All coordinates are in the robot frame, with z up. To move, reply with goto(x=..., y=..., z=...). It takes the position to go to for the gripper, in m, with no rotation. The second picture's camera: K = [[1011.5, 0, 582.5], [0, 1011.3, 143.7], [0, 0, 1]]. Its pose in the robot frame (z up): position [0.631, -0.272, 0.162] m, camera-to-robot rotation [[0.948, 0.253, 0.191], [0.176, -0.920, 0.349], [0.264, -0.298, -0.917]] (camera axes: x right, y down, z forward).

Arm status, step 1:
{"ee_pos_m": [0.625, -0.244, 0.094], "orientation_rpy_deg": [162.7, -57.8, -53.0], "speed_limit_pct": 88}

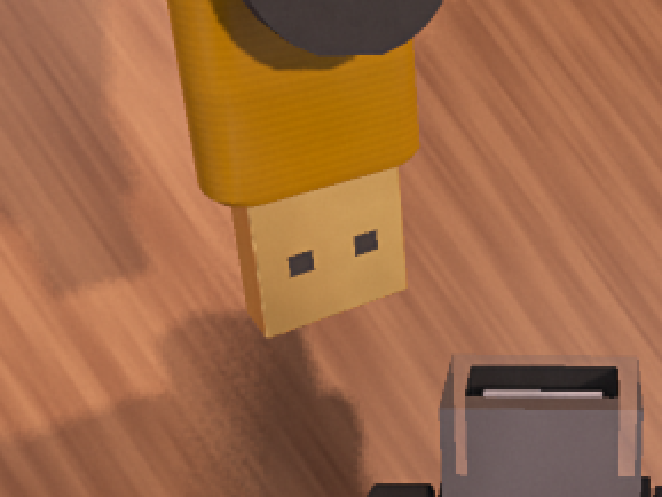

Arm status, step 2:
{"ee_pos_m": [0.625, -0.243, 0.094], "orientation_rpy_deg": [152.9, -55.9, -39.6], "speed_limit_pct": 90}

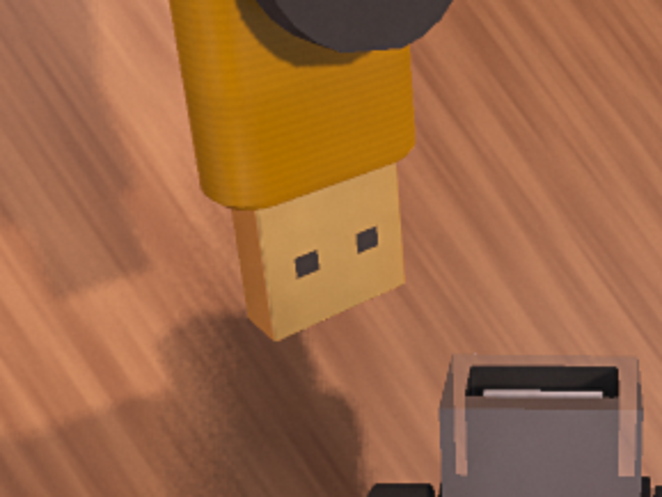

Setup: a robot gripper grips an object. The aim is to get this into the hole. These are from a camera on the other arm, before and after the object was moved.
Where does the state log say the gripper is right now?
[0.625, -0.243, 0.094]

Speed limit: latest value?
90%

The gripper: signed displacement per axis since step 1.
[0.000, 0.001, 0.000]
